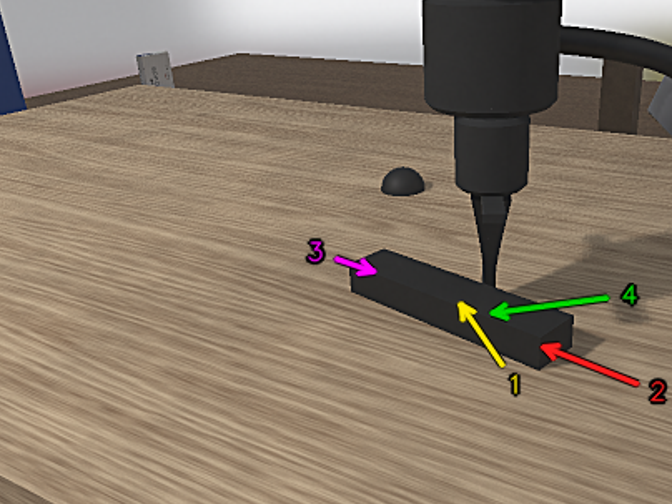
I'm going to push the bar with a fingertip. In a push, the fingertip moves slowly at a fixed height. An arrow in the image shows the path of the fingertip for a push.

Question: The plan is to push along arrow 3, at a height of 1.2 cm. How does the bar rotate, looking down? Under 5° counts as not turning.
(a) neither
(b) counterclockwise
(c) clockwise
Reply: a
